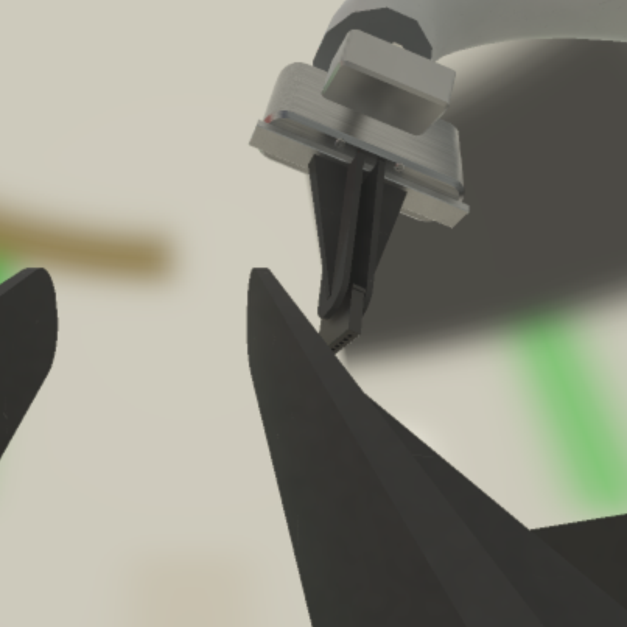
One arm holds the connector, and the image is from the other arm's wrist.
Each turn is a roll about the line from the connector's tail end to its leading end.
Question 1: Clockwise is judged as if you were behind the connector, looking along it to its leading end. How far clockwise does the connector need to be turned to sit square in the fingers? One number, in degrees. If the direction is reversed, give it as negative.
4.2
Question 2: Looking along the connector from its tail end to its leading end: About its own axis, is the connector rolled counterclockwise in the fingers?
yes
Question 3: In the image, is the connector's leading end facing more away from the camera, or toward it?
toward
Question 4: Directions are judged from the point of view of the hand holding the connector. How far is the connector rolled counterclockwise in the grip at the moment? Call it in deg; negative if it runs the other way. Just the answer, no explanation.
4.2
